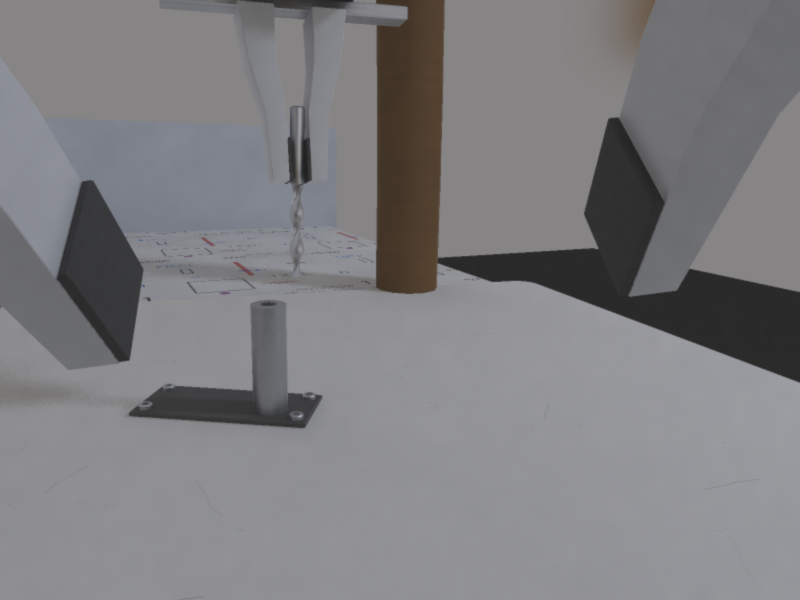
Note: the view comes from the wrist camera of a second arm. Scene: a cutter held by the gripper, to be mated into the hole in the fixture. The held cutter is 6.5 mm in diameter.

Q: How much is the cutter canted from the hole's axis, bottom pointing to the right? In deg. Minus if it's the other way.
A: -1.0

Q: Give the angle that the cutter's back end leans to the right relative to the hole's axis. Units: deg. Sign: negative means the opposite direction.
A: 1.0

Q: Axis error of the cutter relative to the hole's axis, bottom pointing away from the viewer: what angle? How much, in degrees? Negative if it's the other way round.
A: -2.8

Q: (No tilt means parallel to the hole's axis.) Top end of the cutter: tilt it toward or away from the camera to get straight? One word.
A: toward
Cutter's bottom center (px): [296, 276]
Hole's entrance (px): [268, 304]
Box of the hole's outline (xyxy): [260, 302, 276, 306]
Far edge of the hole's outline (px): [268, 302]
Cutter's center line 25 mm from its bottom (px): [296, 222]
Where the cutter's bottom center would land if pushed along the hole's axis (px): [297, 302]
